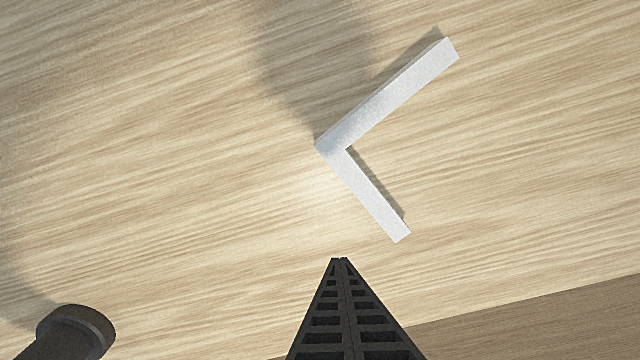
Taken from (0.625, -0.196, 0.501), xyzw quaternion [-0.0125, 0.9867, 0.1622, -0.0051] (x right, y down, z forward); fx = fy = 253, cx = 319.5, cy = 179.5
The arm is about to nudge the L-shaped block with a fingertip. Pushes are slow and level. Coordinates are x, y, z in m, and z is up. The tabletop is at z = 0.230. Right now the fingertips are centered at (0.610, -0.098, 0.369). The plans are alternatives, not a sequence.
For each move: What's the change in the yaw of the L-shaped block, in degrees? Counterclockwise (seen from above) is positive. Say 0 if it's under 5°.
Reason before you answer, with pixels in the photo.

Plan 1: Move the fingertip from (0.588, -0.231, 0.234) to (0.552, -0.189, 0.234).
Center of mass: (374, 146)
Path: (357, 57) to (390, 103)
Looking along the push, its line passes 0.039 m left of the center of mass.
Pushing on the left turns it clockwise.
Answer: -15

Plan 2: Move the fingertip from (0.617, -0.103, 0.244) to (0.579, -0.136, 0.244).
Center of mass: (374, 146)
Path: (323, 185) to (360, 156)
The line of the push goes through the center of mass.
That leaves almost no lever to turn it.
Answer: 0

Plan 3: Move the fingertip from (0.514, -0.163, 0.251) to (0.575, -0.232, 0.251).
Center of mass: (374, 146)
Path: (429, 132) to (375, 53)
Looking along the push, its line passes 0.050 m right of the center of mass.
Pushing on the right turns it counterclockwise.
Answer: 30

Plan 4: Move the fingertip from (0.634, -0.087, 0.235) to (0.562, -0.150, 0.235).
Center of mass: (374, 146)
Path: (308, 195) to (377, 141)
Looking along the push, its line passes 0.001 m right of the center of mass.
That leaves almost no lever to turn it.
Answer: 0

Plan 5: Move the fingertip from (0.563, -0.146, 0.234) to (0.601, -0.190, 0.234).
Center of mass: (374, 146)
Path: (375, 145) to (341, 101)
Looking along the push, its line passes 0.002 m right of the center of mass.
That leaves almost no lever to turn it.
Answer: 0

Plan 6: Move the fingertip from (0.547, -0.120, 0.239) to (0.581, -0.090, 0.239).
Center of mass: (374, 146)
Path: (388, 170) to (355, 195)
Looking along the push, its line passes 0.033 m left of the center of mass.
Pushing on the left turns it clockwise.
Answer: -15

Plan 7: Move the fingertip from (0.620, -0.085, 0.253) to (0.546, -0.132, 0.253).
Center of mass: (374, 146)
Path: (320, 204) to (394, 163)
Looking along the push, its line passes 0.024 m right of the center of mass.
Pushing on the right turns it counterclockwise.
Answer: 21

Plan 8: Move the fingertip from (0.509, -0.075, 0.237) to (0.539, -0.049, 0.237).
Center of mass: (374, 146)
Path: (416, 208) to (388, 228)
Looking along the push, its line passes 0.092 m left of the center of mass.
Pushing on the left turns it clockwise.
Answer: -14
